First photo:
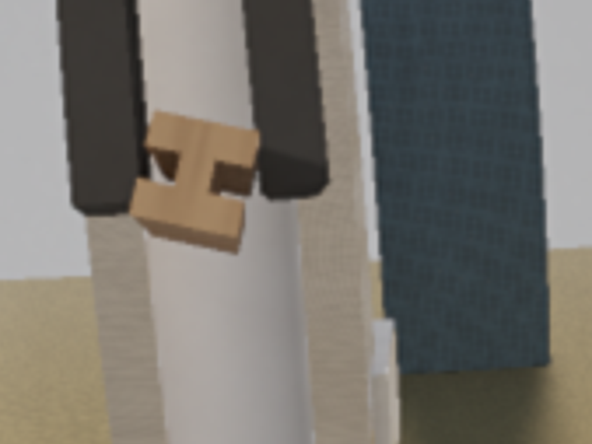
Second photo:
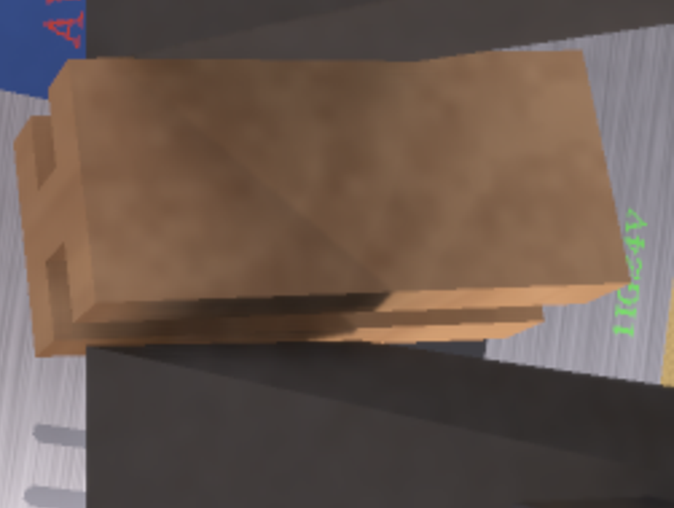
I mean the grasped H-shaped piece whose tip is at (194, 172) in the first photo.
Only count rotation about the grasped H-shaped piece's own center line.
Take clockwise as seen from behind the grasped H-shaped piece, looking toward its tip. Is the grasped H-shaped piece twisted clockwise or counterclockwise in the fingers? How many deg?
17° counterclockwise
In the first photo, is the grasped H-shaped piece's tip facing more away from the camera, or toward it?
toward
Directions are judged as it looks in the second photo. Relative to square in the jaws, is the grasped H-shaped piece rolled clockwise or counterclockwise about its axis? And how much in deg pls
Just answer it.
17° counterclockwise
